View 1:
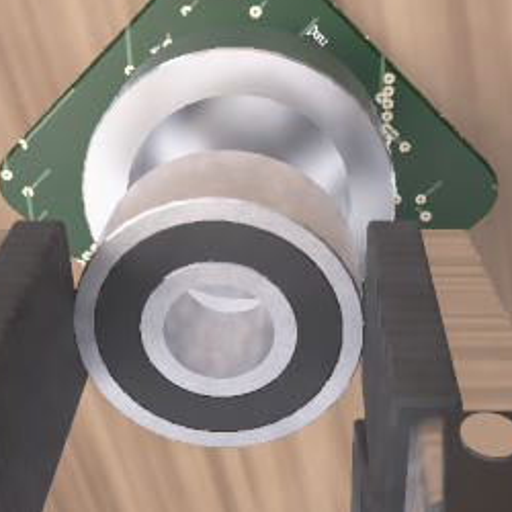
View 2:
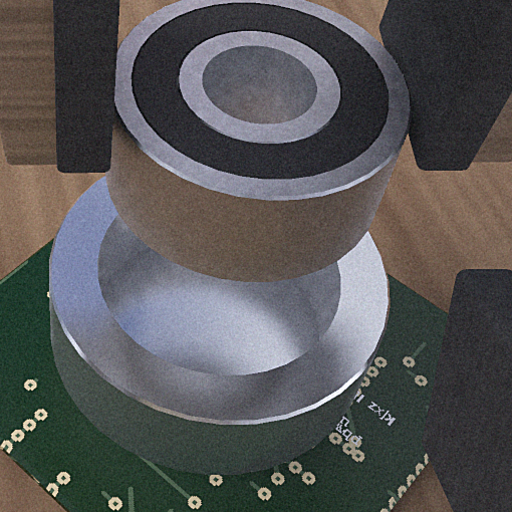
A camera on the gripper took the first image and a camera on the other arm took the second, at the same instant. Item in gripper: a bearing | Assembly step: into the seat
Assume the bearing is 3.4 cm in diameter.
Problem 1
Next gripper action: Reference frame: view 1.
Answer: It's lined up and straight, so guide it straight in.
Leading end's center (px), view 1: (229, 270)
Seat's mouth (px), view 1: (239, 202)
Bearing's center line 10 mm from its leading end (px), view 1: (222, 310)
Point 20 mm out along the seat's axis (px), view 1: (228, 264)
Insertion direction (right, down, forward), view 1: [0.00, -0.40, 0.92]
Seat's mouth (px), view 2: (218, 268)
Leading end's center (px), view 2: (241, 171)
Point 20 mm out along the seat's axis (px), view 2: (238, 174)
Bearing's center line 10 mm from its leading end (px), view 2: (253, 113)
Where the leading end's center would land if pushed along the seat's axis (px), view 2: (220, 270)
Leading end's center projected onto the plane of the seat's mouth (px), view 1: (240, 204)

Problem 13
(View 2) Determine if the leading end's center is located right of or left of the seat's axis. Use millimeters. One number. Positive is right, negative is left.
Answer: 0.2

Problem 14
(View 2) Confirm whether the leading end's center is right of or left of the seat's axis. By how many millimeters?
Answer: Right, 0.2 mm
